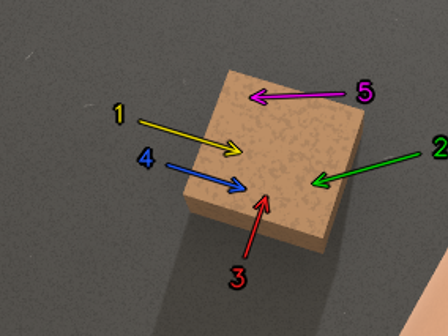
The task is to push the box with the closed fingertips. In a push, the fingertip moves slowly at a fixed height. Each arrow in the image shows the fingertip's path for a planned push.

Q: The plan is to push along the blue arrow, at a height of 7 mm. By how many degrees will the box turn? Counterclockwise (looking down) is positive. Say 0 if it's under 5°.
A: 9
